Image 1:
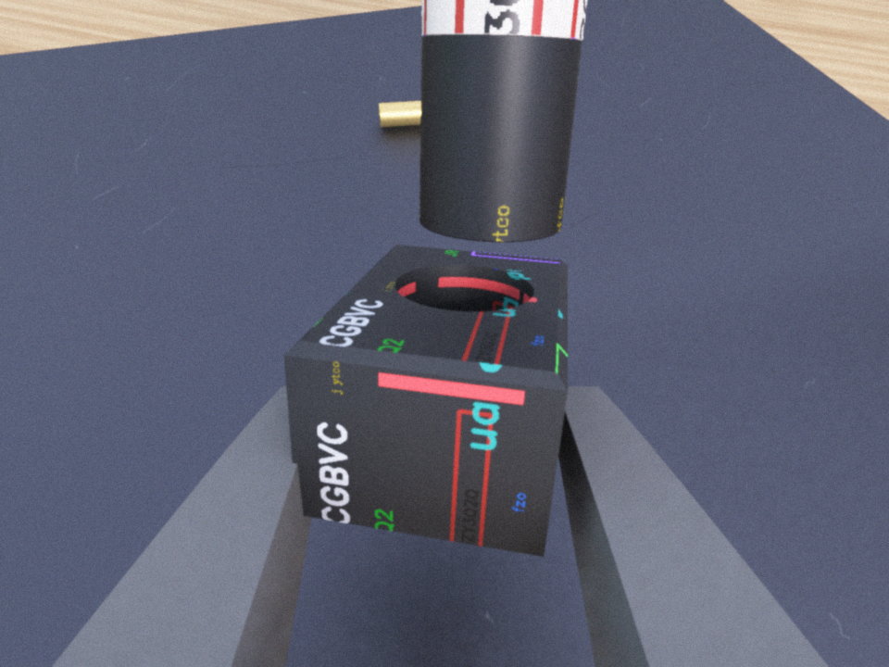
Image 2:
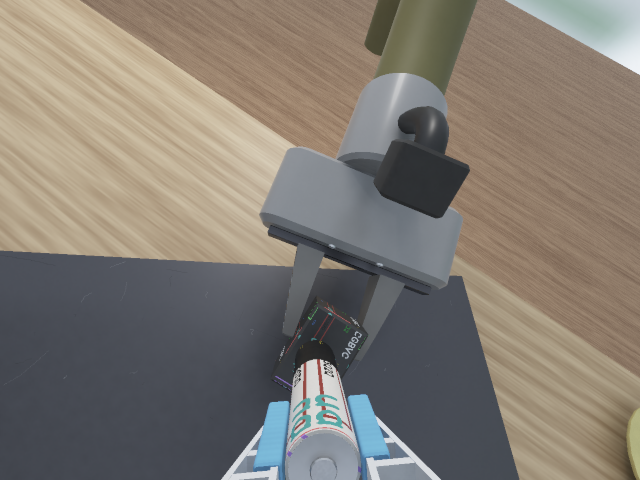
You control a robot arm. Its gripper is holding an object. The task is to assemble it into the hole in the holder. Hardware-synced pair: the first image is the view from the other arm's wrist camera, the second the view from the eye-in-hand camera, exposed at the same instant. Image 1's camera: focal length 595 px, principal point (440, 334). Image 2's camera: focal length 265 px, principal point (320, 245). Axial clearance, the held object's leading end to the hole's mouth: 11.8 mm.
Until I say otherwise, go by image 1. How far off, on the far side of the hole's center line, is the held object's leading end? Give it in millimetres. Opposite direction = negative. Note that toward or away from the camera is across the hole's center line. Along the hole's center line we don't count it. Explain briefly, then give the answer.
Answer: Image 1: tip at (489, 224), hole at (464, 285)
Image 2: tip at (314, 359), hole at (315, 362)
Let g be the gap along the axis, d the offset away from image 1's camera, and s the offset to the right in image 1
s ≈ 3.4 mm
In image 1 it looks 9.2 mm out along the axis: 0.94 g + 0.33 d - 0.01 s = 9.2
In image 2 it looks -1.3 mm out along the axis: 0.39 g + 0.81 d - 0.44 s = -1.3
Solving: g = 11.7 mm, d = -5.4 mm
Answer: -5.4

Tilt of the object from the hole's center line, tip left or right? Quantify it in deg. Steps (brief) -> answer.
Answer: Tip at (489, 224)
20 mm back along its center line: (498, 78)
If it were straight, that would be at (500, 78)
The difference has a component of 1.6 px left
At about 7.42 px/mm, that's 1.6 / 7.42 = 0.2 mm
Its back end leans asin(0.2 / 20) = 1° that way, so its tip points right
Answer: Right, 1°
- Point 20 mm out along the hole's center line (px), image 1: (471, 161)
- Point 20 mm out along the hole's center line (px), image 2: (316, 379)
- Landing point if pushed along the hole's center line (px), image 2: (314, 351)
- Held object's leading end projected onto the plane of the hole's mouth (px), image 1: (484, 298)

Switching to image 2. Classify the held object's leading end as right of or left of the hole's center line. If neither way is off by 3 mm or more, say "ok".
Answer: ok
